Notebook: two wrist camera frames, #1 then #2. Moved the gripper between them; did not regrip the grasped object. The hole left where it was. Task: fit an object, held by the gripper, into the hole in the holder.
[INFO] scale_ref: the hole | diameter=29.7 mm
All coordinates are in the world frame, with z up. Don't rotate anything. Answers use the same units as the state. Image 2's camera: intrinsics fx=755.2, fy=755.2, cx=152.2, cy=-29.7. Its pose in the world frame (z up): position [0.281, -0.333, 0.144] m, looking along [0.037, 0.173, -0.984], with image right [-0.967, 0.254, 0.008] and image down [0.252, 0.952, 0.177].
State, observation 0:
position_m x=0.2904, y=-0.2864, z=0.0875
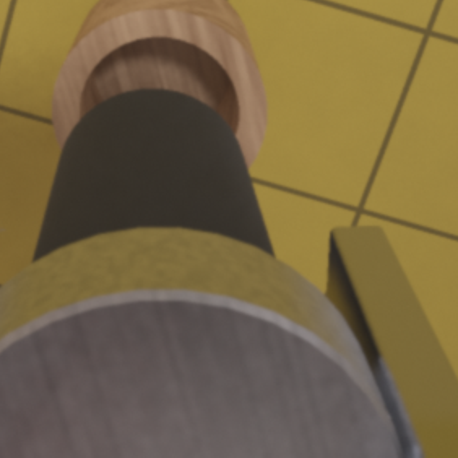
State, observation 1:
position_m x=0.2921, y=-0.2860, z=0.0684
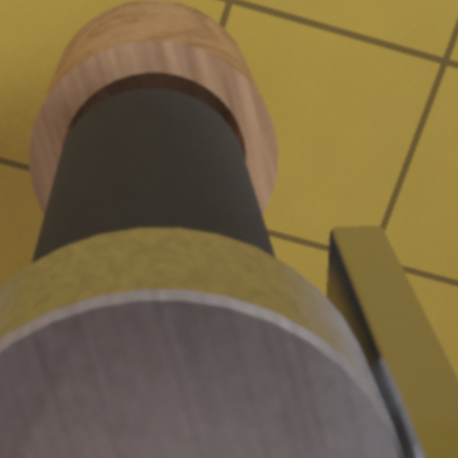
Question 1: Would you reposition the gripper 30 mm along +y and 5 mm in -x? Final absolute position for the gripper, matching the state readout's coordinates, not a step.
x=0.2871, y=-0.2560, z=0.0684
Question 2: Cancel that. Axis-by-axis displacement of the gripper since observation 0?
x=0.0017, y=0.0004, z=-0.0191
